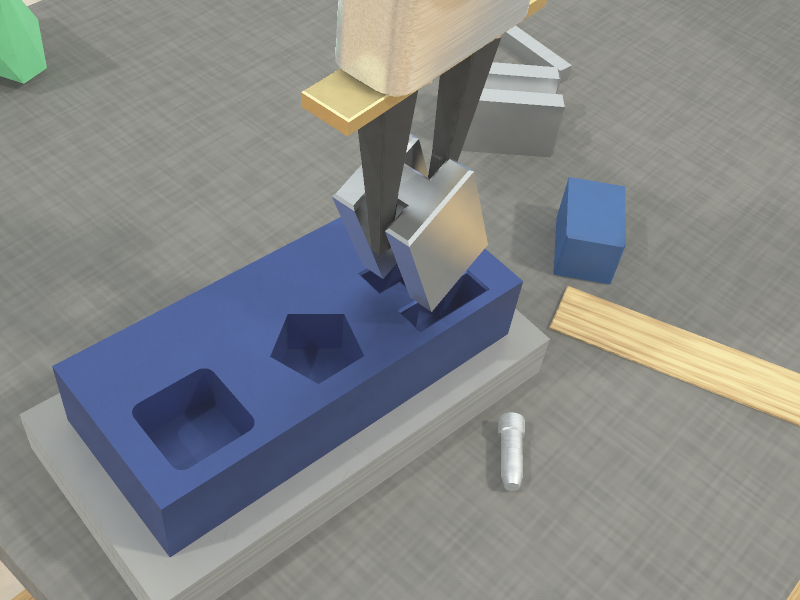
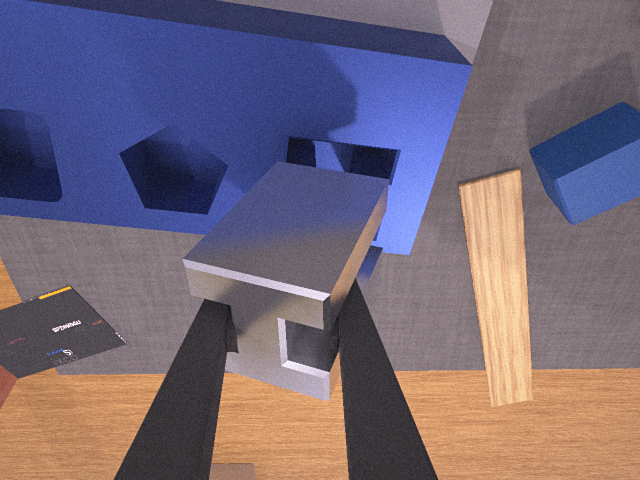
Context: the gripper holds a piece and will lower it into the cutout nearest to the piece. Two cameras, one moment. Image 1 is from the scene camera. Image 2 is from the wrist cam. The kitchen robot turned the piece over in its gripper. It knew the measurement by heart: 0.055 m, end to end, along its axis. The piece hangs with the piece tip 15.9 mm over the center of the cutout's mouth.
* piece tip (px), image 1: x=425, y=256
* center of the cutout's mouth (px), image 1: x=424, y=281
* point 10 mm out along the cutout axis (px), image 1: x=427, y=264
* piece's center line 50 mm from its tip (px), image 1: x=404, y=189
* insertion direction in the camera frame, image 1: [-0.10, 0.65, 0.75]
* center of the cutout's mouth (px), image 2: x=334, y=192
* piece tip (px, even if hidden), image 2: x=332, y=217
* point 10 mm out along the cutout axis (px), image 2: x=336, y=208
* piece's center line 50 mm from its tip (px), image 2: x=266, y=321
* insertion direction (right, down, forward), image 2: [-0.03, -0.60, 0.80]
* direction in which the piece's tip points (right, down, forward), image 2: [0.34, -0.55, 0.77]
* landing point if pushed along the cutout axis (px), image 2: x=329, y=191
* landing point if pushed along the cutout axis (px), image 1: x=420, y=283

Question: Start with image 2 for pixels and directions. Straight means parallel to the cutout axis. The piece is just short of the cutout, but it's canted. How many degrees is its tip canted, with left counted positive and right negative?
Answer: -21.4°

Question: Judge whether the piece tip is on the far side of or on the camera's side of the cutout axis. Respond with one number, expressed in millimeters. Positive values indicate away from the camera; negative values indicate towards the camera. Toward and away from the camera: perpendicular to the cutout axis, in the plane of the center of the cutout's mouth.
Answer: -0.5

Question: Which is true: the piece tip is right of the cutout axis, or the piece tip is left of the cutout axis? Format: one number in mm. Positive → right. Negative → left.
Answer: -1.7

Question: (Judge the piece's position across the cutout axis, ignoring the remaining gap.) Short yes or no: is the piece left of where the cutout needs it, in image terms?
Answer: Yes

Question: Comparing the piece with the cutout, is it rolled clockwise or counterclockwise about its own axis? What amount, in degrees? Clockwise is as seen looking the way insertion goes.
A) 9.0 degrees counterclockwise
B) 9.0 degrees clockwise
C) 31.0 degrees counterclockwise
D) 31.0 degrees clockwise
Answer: A

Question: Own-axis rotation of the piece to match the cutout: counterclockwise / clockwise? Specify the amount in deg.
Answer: clockwise, 9.0 degrees

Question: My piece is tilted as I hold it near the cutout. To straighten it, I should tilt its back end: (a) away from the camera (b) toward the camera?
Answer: a

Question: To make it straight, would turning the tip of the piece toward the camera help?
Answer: Yes

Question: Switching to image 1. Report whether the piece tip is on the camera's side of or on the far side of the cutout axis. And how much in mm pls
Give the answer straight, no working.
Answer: camera's side, 1.3 mm
